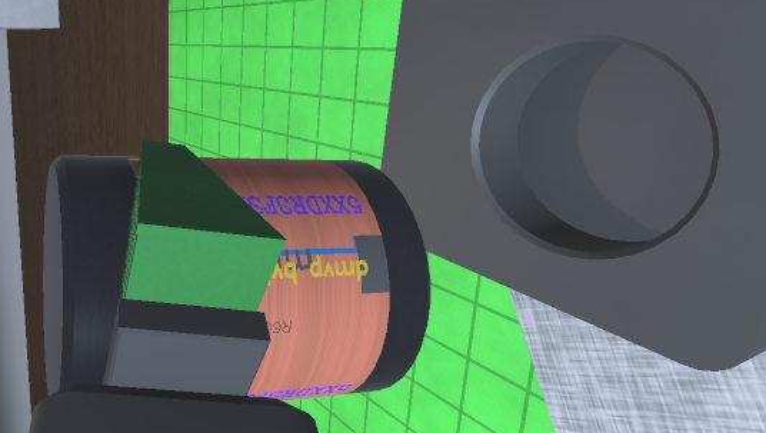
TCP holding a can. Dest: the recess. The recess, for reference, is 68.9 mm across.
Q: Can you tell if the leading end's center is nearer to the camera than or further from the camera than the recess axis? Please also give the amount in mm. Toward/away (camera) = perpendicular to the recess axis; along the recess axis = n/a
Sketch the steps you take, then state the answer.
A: Leading end at (355, 271), recess at (573, 148)
Gap along the axis ≈ 83.6 mm
Pushed straight in, it lands at (535, 229)
Its miss has a component of 59.8 px further from the camera
Scale that way ≈ 3.03 px/mm
Offset = 59.8 / 3.03 = 19.7 mm
So: 19.7 mm further
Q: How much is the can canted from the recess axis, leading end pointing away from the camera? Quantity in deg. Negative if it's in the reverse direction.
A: -8
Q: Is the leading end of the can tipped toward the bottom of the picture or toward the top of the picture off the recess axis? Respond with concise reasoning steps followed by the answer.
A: Leading end at (355, 271)
50 mm back along its center line: (191, 278)
If it were straight, that would be at (205, 306)
The difference has a component of 28.9 px toward the top of the picture
At about 3.94 px/mm, that's 28.9 / 3.94 = 7.3 mm
Its rear end leans asin(7.3 / 50) = 8° that way, so its leading end points toward the bottom of the picture
So: down
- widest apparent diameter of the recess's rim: 234 px
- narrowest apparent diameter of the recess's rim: 211 px
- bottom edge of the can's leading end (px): (367, 381)
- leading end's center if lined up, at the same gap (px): (385, 175)
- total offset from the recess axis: 31.3 mm
